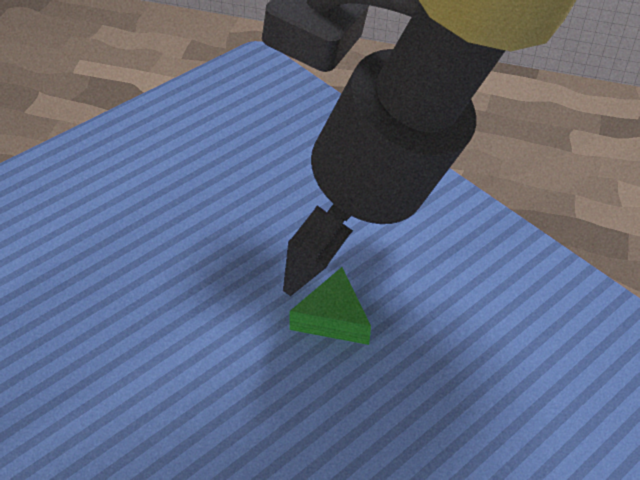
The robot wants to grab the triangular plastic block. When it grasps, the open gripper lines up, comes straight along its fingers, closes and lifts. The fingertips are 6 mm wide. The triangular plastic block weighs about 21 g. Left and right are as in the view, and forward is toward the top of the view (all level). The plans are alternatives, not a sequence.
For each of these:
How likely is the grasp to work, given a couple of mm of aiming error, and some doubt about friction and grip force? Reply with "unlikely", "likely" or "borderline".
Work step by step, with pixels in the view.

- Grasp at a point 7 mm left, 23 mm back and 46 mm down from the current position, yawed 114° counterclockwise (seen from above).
Open fingertips: [253, 322] and [355, 330]
Their height above the table: 7 mm
Way in: a finger hits the triangular plastic block at [360, 309].
Answer: unlikely

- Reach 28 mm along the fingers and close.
Open fingertips: [278, 308] and [328, 241]
Their height above the table: 27 mm
Way in: clear.
Between the pads: nothing. They close 17 mm to the side of it.
Answer: unlikely
